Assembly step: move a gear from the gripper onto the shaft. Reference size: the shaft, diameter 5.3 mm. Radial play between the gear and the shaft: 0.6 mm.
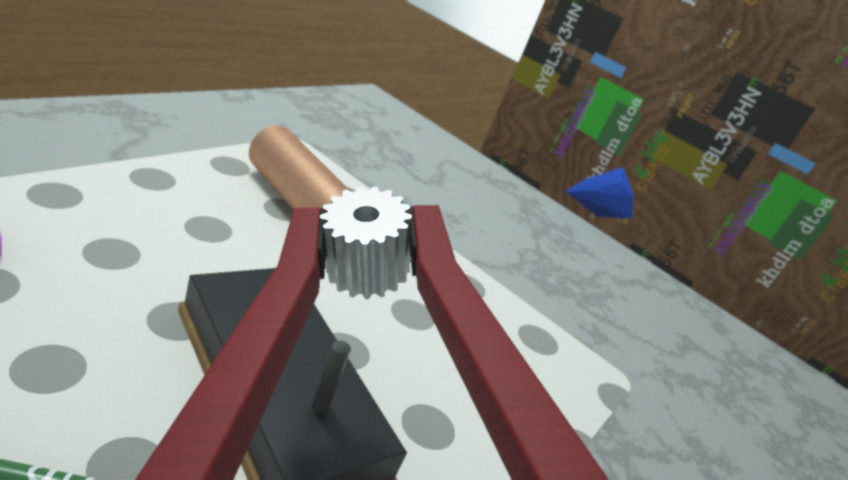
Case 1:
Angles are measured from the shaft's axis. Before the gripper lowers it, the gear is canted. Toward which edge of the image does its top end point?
Left
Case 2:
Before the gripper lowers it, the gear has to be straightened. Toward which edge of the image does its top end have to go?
Right
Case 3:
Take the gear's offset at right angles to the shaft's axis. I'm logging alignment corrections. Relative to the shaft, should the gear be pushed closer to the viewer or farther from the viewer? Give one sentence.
It should be pushed closer to the viewer.
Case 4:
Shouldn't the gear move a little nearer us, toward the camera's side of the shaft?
Yes
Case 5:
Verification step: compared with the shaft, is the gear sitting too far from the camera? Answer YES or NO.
YES
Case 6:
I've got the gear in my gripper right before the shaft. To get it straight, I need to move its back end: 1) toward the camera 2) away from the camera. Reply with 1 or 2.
2
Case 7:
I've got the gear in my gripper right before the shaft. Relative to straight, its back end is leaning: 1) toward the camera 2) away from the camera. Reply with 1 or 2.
1
